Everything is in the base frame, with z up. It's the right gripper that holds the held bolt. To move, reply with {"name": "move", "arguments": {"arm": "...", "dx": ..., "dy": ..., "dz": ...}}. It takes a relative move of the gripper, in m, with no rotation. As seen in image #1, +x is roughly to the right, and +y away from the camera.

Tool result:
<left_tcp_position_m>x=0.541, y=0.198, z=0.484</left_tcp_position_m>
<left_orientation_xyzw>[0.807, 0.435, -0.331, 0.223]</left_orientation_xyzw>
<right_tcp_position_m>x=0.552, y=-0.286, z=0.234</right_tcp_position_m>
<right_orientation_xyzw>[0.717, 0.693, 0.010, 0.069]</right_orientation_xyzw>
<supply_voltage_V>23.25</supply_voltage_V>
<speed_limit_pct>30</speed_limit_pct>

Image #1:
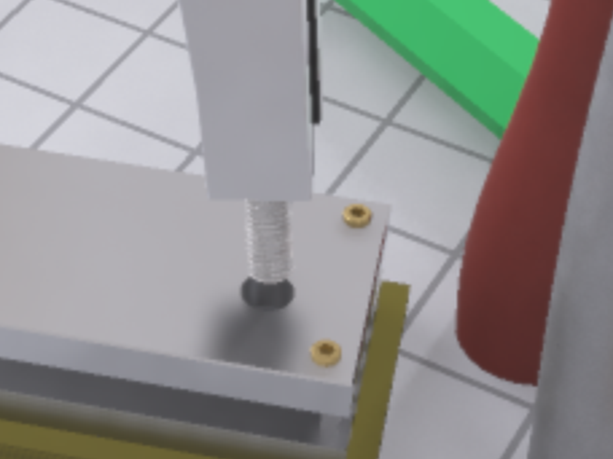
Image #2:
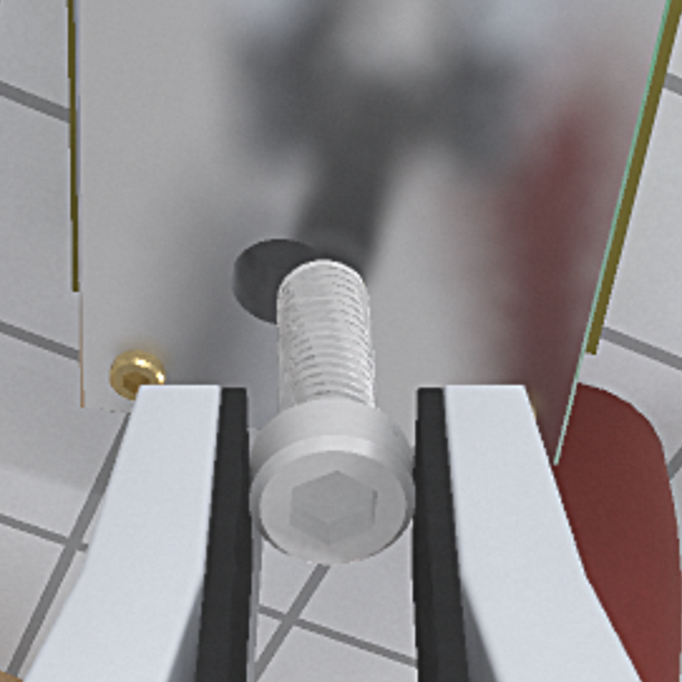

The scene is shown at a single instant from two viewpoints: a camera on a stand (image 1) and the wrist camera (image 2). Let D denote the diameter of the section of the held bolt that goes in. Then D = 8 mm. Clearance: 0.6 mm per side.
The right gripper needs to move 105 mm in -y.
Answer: {"name": "move", "arguments": {"arm": "right", "dx": 0.000, "dy": -0.105, "dz": 0.000}}

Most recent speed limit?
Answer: 30%

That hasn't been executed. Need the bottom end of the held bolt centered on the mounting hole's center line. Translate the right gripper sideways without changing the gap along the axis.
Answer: {"name": "move", "arguments": {"arm": "right", "dx": 0.000, "dy": -0.004, "dz": 0.000}}
